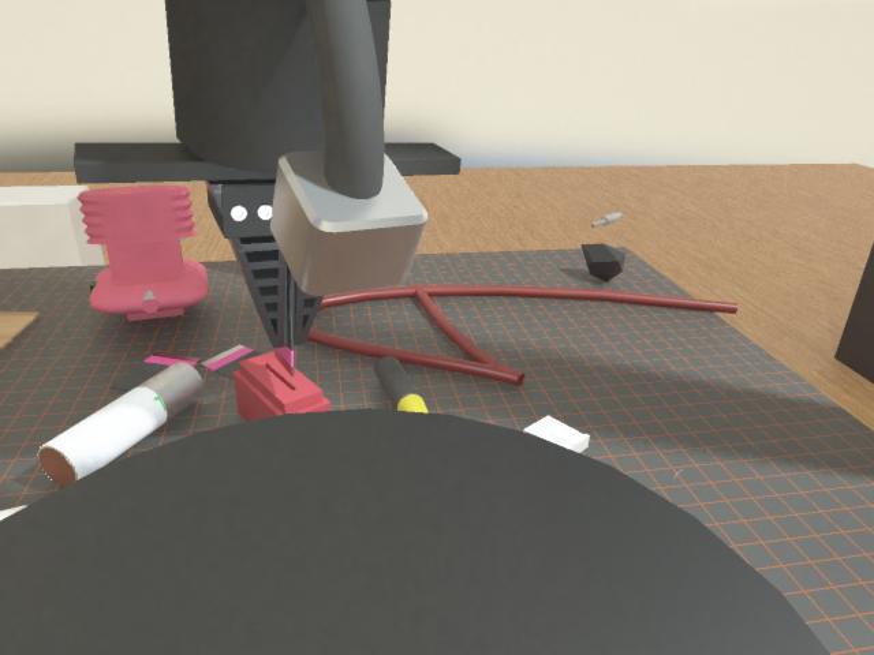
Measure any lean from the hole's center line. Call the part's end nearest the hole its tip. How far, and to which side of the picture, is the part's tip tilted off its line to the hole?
3° to the left

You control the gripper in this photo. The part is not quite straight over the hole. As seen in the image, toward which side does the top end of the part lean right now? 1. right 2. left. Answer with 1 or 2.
1

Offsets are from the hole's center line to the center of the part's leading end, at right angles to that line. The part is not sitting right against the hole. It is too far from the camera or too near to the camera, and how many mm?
Too near to the camera, by 5.3 mm.

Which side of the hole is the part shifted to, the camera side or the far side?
The camera side, 5.3 mm.

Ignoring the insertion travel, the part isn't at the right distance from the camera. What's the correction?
Move it farther from the camera.

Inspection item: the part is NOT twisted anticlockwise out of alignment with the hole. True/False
True

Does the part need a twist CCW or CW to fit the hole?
It needs a 12° twist CCW.

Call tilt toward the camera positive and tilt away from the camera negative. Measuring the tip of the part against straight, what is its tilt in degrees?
+8°

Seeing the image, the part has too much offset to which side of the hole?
The right

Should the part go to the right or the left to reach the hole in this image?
The left
